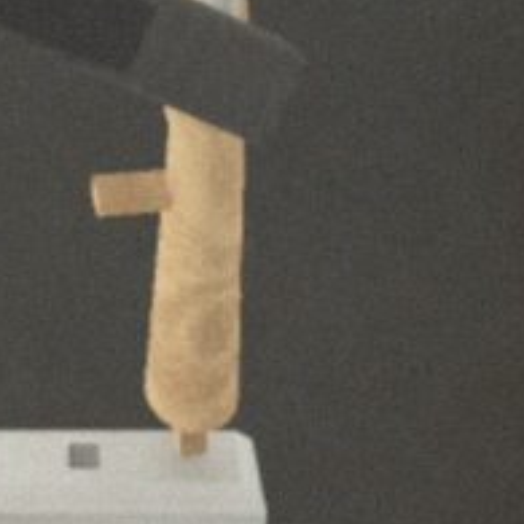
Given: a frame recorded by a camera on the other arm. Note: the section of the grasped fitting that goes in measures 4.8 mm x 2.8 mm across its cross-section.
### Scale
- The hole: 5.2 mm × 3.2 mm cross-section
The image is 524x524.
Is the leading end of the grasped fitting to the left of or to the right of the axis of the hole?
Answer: Right
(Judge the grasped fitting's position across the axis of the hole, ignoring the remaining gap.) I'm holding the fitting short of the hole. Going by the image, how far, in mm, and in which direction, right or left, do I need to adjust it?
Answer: 9.9 mm, left
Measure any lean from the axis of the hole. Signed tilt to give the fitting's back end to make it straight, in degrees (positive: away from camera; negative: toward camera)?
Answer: +19°
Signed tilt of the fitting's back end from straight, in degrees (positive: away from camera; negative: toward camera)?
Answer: -19°
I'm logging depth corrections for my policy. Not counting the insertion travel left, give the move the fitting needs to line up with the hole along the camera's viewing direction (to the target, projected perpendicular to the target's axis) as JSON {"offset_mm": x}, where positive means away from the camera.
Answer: {"offset_mm": -1.3}
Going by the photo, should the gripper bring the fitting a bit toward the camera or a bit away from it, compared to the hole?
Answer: A bit toward the camera, 1.3 mm.
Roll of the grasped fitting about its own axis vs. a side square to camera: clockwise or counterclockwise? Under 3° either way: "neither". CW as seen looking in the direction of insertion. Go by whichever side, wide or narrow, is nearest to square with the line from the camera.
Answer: Counterclockwise
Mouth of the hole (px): (85, 455)
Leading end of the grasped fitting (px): (188, 443)
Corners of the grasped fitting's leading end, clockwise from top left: (173, 430), (195, 428), (202, 456), (180, 458)
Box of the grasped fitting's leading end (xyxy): [173, 428, 202, 458]
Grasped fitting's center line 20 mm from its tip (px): (197, 284)
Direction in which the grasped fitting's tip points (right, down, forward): [-0.01, 0.81, 0.59]
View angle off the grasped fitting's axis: 44°
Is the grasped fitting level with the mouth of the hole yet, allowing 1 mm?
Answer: Yes
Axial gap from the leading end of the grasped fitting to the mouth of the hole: 0.8 mm
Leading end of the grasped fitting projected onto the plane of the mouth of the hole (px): (188, 450)
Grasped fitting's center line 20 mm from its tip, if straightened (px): (191, 248)
